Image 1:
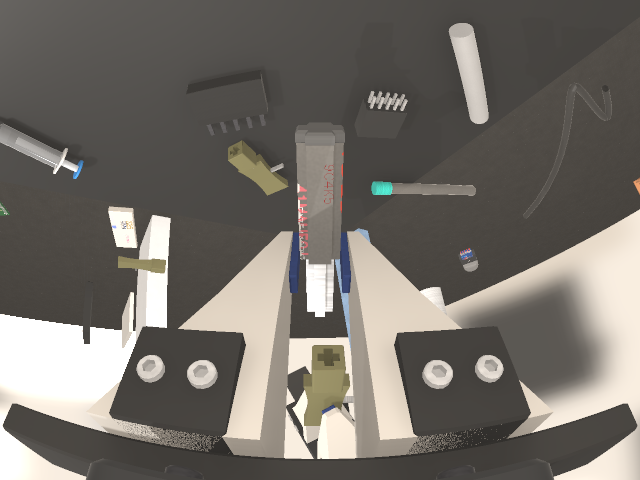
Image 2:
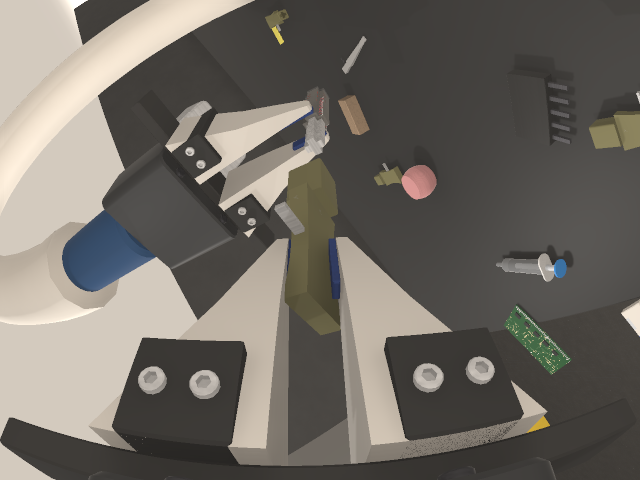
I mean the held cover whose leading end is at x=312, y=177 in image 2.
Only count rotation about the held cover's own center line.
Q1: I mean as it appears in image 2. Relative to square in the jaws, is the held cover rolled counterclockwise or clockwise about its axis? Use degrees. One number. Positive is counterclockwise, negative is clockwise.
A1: 27

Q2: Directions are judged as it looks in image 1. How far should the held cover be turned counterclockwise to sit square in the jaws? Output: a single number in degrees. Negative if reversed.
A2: 27

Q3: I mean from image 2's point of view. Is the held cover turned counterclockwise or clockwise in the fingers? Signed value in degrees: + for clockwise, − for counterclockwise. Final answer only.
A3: -27
